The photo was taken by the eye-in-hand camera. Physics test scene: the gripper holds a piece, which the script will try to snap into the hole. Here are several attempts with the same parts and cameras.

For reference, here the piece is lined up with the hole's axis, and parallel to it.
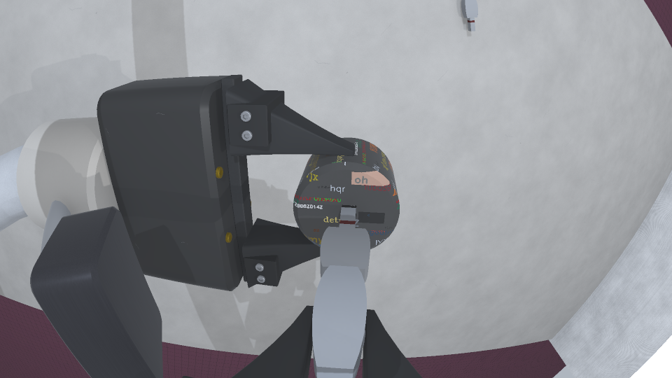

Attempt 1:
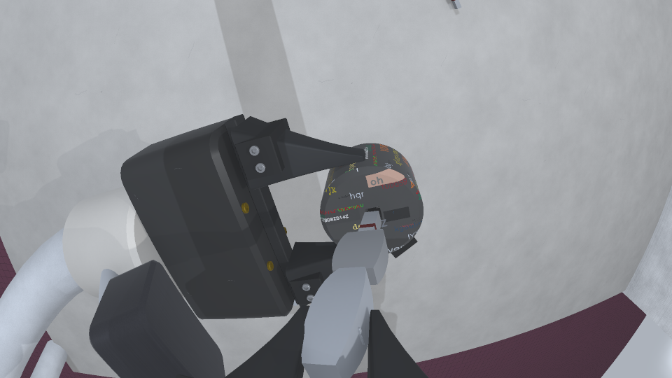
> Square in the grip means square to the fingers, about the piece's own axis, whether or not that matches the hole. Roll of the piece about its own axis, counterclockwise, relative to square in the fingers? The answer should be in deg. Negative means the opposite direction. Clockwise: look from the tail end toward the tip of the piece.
17

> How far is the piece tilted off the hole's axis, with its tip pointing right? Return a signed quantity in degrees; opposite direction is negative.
10
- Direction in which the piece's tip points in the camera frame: [0.24, -0.43, 0.87]
